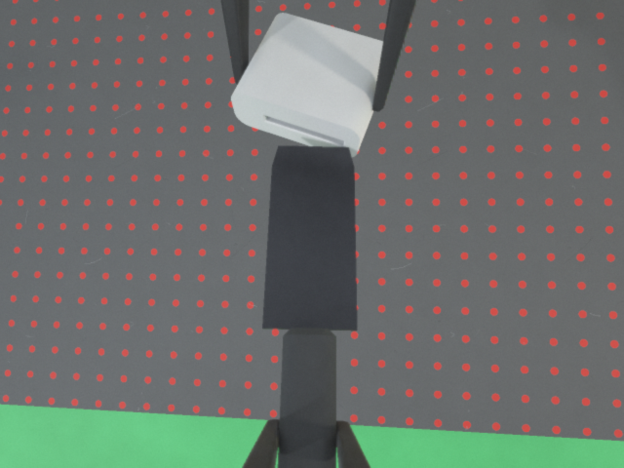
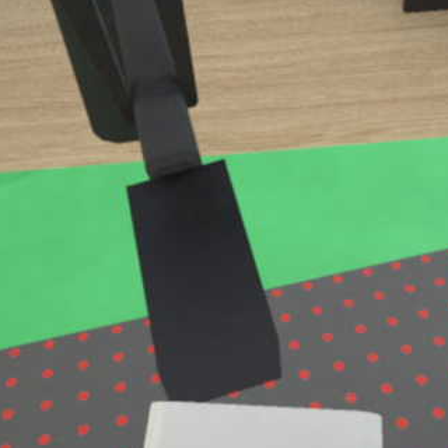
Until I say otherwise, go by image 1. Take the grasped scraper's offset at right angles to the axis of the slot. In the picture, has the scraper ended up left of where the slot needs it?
No
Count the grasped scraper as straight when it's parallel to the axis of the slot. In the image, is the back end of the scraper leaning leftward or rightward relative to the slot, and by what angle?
Rightward, 19°
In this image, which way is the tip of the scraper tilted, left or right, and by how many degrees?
Left, 19 degrees
